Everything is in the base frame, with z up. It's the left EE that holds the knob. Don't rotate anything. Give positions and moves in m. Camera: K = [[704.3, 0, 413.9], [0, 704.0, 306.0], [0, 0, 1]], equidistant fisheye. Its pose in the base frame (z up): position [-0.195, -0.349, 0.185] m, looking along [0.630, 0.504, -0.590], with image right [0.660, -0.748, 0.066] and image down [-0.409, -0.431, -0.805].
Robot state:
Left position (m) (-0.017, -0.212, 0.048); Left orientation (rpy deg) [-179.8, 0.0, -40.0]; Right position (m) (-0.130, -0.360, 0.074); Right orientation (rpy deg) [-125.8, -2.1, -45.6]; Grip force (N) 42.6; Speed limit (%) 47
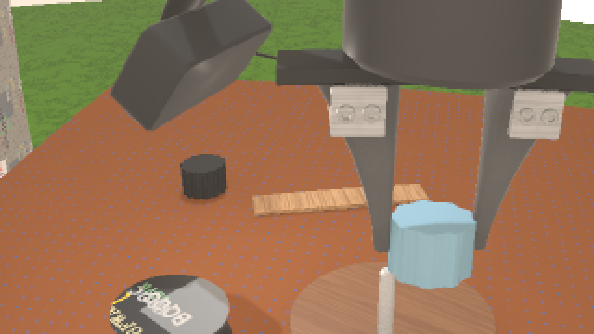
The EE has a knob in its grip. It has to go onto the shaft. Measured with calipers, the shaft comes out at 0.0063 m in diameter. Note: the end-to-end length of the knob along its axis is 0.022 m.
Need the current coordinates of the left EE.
(-0.017, -0.212, 0.048)
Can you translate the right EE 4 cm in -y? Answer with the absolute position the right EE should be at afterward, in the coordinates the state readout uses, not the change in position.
(-0.130, -0.400, 0.074)
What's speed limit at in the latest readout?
47%
